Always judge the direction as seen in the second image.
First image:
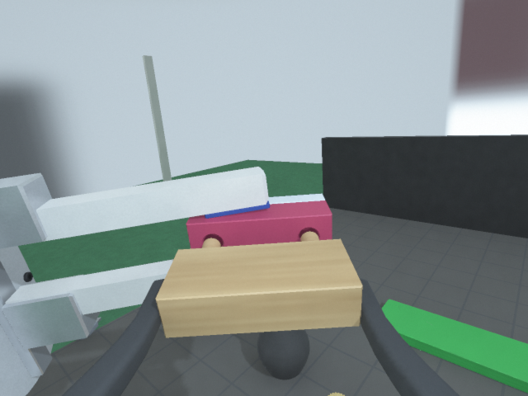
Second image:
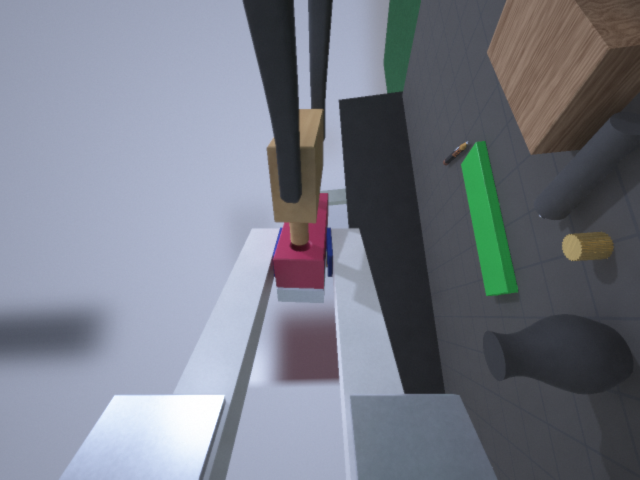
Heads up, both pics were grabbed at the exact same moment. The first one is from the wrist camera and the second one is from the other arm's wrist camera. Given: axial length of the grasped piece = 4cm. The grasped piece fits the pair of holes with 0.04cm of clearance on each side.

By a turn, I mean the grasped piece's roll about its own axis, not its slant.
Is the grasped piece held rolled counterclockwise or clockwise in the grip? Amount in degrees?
counterclockwise, 4°
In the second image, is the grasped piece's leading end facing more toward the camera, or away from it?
away
